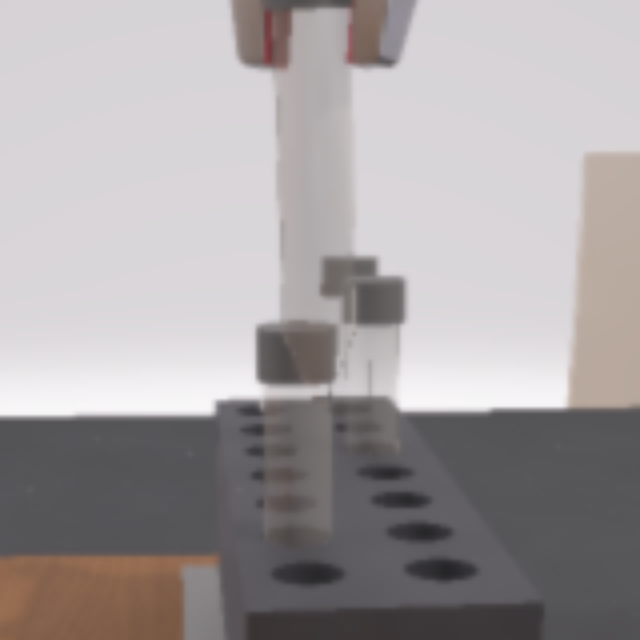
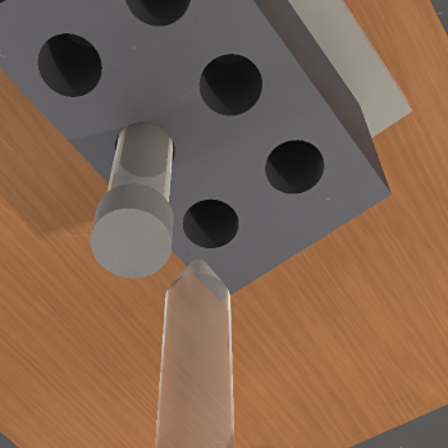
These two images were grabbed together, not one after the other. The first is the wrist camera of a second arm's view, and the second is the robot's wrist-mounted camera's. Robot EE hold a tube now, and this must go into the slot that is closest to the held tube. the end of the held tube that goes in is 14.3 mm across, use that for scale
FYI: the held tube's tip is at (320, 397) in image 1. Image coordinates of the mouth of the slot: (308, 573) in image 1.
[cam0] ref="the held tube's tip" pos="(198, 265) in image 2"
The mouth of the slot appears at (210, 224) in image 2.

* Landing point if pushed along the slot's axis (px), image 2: (200, 194)
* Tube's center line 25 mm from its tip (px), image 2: (197, 336)
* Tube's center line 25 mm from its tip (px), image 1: (317, 268)
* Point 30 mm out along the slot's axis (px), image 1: (307, 426)
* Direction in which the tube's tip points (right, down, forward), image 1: [0.03, 0.91, 0.42]
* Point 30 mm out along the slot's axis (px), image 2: (210, 287)
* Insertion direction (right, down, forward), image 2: [0.01, -0.63, 0.78]
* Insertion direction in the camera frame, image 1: [0.01, 0.93, 0.38]
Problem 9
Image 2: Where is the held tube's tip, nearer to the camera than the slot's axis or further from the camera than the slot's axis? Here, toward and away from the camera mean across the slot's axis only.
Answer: Nearer
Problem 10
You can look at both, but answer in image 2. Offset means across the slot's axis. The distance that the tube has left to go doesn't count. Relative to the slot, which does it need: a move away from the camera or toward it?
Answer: away
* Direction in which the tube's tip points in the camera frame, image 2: [0.01, -0.66, 0.75]
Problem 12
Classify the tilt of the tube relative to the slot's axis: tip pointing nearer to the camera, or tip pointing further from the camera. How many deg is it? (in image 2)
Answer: 3 deg nearer
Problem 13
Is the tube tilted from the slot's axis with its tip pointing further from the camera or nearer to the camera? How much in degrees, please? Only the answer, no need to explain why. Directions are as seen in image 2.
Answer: 3 deg nearer
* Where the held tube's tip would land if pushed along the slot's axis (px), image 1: (320, 560)
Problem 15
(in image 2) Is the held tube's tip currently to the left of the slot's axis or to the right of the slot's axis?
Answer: Left
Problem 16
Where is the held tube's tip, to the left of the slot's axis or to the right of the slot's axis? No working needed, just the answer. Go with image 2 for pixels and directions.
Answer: Left
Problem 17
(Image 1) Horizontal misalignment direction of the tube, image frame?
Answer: right
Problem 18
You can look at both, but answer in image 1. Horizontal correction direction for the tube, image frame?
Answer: left
